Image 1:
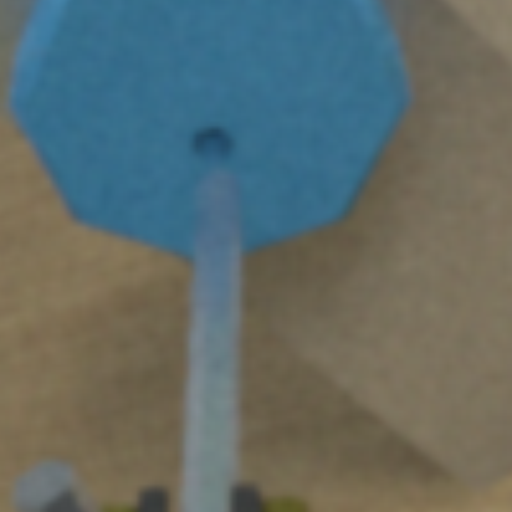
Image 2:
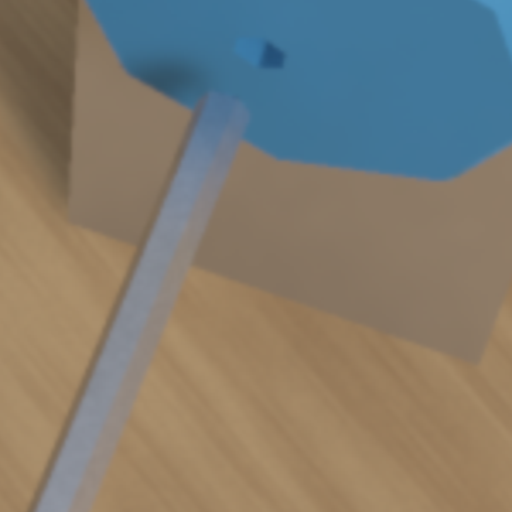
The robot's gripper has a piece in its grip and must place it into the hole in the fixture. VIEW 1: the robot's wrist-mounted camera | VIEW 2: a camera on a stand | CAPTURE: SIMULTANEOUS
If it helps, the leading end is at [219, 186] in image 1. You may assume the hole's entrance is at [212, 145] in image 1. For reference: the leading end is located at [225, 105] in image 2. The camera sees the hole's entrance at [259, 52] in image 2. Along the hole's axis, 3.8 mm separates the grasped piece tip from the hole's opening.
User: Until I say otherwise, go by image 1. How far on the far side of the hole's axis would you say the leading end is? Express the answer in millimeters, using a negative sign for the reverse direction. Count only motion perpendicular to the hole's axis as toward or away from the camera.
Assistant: 2.1
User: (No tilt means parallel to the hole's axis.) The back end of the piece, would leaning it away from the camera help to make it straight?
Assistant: Yes
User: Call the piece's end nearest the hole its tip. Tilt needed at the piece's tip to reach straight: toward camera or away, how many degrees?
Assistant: Toward, 2.0°
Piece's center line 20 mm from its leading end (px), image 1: [215, 310]
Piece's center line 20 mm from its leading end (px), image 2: [129, 337]
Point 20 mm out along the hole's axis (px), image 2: [164, 291]
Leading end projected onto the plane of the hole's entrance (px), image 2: [243, 61]
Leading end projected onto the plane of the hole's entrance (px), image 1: [219, 164]
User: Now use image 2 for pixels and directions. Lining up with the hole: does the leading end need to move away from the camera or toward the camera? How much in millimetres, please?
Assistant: 2.0 mm toward
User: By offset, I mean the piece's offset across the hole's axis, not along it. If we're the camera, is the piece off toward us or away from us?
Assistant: away from us
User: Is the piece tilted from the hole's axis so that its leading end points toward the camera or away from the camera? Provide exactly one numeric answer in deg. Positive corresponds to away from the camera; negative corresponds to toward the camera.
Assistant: 2.9
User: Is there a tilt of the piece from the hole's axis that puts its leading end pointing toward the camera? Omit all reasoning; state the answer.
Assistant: No
